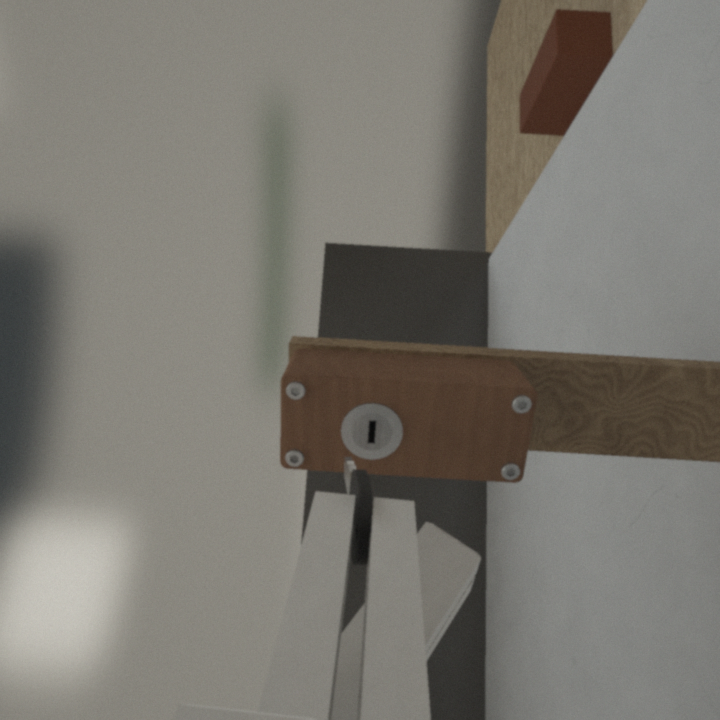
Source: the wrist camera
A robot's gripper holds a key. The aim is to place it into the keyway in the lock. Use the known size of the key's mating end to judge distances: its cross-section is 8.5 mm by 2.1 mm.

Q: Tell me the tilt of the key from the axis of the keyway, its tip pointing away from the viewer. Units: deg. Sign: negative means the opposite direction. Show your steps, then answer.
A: Tip at (347, 460)
30 mm back along its center line: (359, 513)
If it were straight, that would be at (342, 516)
The difference has a component of 2.6 px toward the viewer
At about 3.19 px/mm, that's 2.6 / 3.19 = 0.8 mm
Its back end leans asin(0.8 / 30) = 2° that way, so its tip points away from the viewer
So: 2

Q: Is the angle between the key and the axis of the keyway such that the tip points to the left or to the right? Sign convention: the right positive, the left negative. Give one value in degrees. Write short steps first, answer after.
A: Tip at (347, 460)
30 mm back along its center line: (359, 513)
If it were straight, that would be at (342, 516)
The difference has a component of 16.5 px to the right
At about 3.74 px/mm, that's 16.5 / 3.74 = 4.4 mm
Its back end leans asin(4.4 / 30) = 8° that way, so its tip points to the left
So: -8

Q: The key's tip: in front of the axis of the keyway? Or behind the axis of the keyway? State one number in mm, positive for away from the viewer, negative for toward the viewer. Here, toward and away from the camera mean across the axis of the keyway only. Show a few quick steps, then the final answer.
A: Tip at (347, 460), keyway at (371, 432)
Gap along the axis ≈ 17.3 mm
Pushed straight in, it lands at (350, 435)
Its miss has a component of 5.0 px away from the viewer
Scale that way ≈ 2.56 px/mm
Offset = 5.0 / 2.56 = 2.0 mm
So: 2.0
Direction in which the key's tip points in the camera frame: [-0.12, -0.30, 0.95]
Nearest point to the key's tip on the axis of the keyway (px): (371, 456)
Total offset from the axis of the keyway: 7.9 mm
